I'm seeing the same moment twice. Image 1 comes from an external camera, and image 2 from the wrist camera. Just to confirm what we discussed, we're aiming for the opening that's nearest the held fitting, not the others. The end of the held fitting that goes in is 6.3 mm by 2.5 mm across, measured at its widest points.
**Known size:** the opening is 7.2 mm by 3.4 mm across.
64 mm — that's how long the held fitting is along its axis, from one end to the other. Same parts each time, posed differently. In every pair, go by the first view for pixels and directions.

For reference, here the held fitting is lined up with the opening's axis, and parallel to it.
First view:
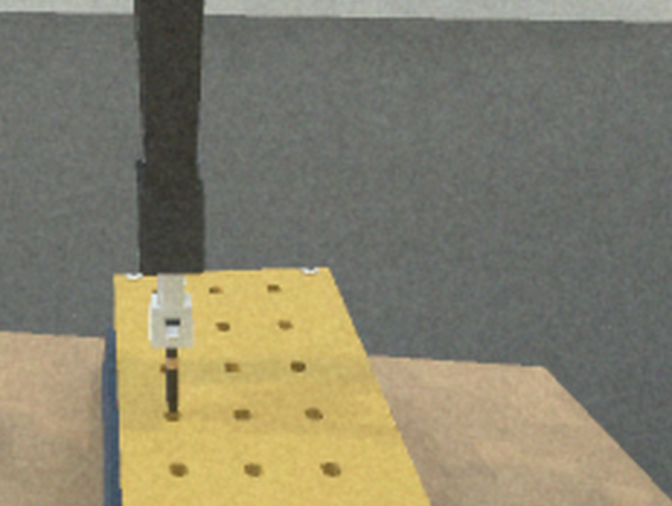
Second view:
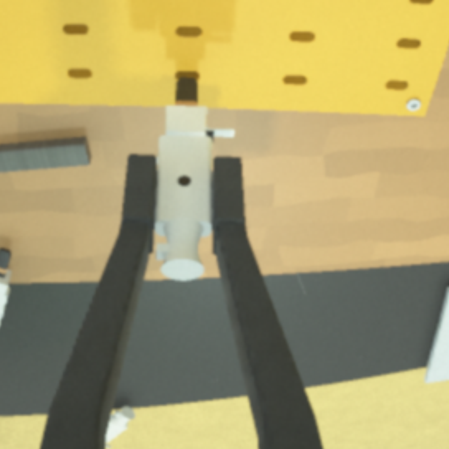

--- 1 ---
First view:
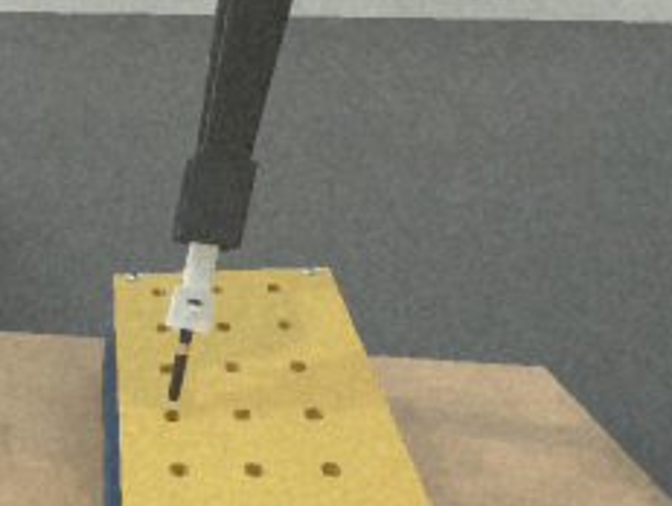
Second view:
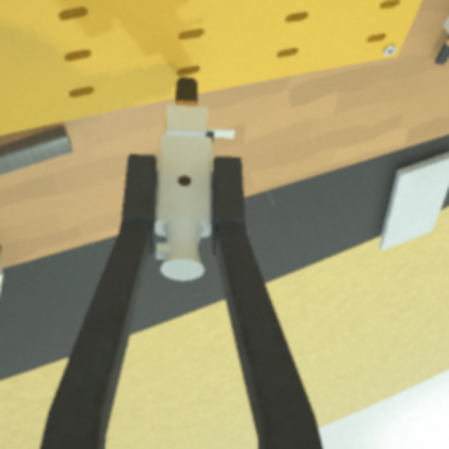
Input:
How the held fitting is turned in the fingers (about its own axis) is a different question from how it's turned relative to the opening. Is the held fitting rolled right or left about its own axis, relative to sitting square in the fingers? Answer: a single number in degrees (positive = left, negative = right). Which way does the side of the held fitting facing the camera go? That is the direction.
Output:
1

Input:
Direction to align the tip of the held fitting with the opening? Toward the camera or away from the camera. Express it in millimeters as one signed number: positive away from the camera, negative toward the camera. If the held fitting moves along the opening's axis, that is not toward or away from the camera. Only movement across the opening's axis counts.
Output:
-1.3

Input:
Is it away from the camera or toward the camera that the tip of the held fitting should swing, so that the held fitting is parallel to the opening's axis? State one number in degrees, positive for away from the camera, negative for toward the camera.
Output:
19

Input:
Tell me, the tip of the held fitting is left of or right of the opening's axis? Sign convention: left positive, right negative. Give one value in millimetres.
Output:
0.0

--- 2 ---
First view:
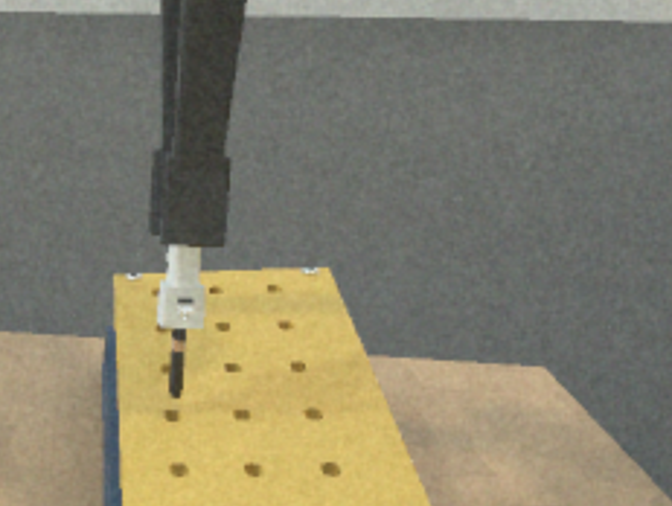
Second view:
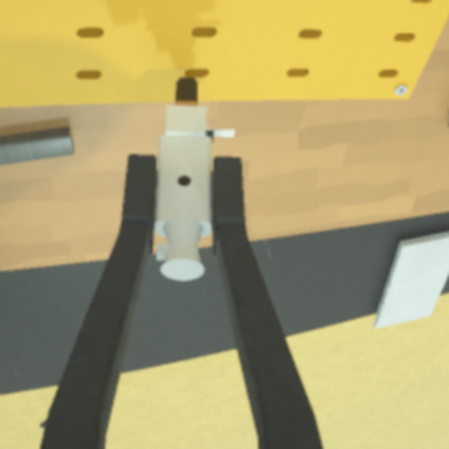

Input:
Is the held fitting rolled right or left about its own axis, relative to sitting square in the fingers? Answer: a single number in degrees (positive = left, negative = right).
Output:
0

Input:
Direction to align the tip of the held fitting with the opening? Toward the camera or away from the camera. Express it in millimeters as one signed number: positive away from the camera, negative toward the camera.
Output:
-3.4

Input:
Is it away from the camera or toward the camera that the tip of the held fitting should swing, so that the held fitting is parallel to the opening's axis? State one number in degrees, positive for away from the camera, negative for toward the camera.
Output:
10

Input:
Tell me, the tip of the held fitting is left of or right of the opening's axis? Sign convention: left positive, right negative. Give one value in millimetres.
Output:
-0.5
